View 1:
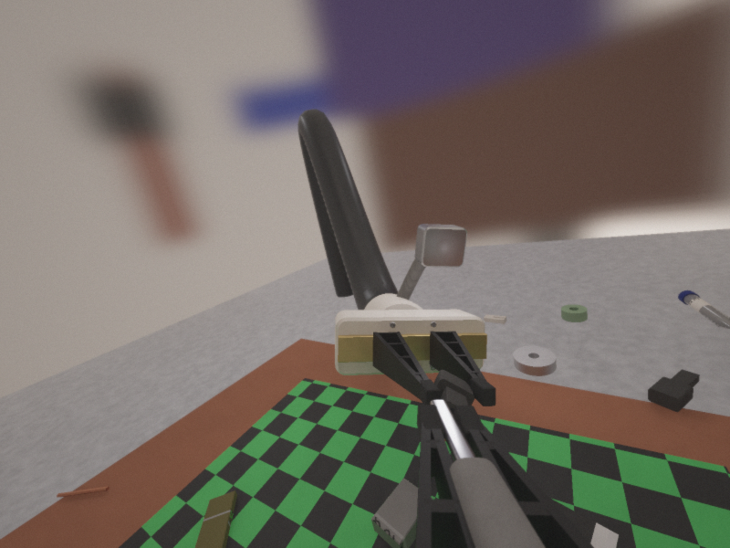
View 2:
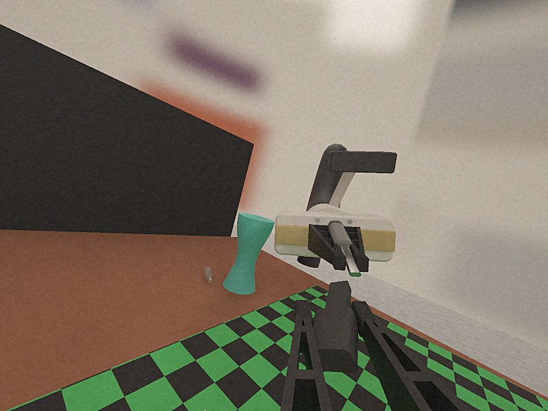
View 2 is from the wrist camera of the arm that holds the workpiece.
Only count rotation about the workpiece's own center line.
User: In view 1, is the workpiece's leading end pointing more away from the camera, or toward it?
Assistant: Toward

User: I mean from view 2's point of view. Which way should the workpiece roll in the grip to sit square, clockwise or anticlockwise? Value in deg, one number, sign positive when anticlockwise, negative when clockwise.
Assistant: -26.4

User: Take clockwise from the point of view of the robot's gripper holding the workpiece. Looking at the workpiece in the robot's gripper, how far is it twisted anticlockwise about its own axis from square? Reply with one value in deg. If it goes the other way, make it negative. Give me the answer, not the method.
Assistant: 26.4
